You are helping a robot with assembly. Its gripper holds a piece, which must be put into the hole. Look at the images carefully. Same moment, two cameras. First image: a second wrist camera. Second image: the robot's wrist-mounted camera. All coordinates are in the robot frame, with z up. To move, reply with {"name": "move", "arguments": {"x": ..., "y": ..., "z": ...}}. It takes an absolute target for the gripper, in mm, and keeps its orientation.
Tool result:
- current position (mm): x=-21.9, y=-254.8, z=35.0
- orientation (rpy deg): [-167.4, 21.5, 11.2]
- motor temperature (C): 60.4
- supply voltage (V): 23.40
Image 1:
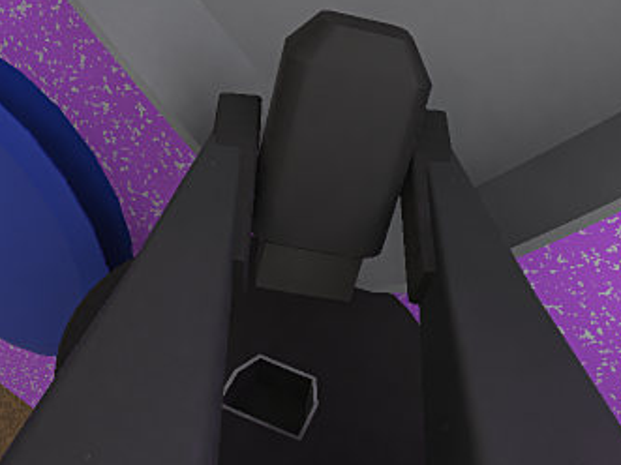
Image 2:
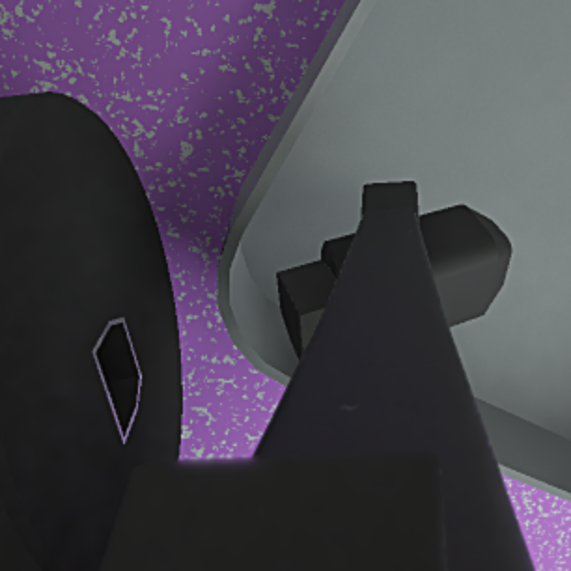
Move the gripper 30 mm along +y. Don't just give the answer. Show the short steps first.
Now at x=-21.9, y=-254.8, z=35.0
Move by x=0.0, y=30.0, z=0.0
x: -21.9 + 0.0 = -21.9
y: -254.8 + 30.0 = -224.8
z: 35.0 + 0.0 = 35.0
Final answer: {"name": "move", "arguments": {"x": -21.9, "y": -224.8, "z": 35.0}}
